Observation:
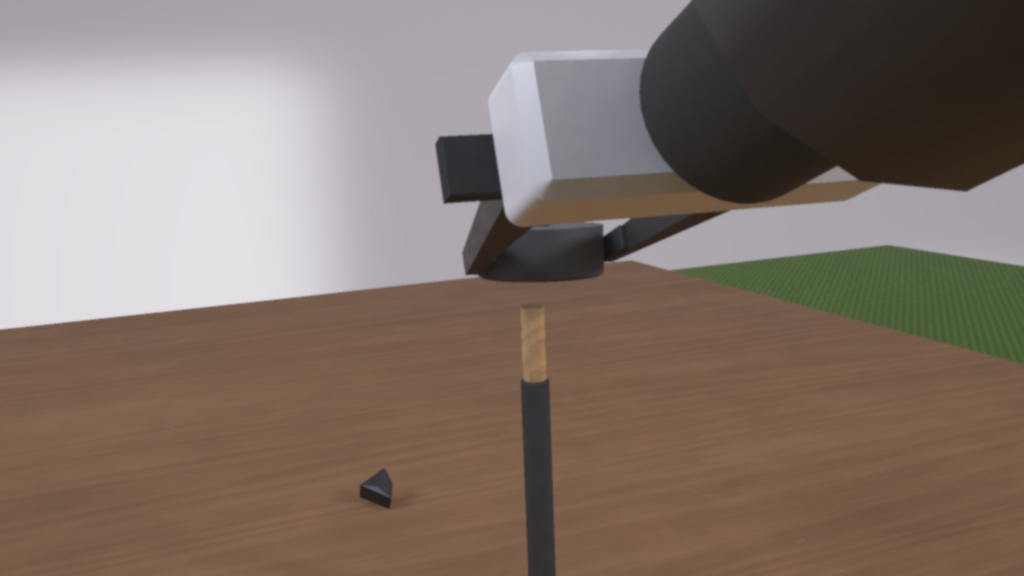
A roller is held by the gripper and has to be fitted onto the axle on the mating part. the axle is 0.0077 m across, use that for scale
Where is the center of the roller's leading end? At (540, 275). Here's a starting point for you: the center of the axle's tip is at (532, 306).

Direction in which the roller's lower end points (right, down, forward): [0.03, 0.99, 0.12]
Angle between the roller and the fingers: 72°
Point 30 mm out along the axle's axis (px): (528, 216)
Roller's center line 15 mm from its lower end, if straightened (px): (539, 231)
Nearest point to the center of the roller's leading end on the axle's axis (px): (531, 280)

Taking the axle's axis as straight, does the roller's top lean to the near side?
No

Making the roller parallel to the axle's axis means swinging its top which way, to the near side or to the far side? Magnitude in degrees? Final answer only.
Near side, 4°

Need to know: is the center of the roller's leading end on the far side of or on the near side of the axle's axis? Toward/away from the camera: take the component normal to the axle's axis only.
Far side

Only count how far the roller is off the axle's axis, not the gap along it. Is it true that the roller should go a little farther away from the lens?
No

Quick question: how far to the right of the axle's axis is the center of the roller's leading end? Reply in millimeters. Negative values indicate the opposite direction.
+3

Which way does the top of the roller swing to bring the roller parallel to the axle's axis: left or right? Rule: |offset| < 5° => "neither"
neither
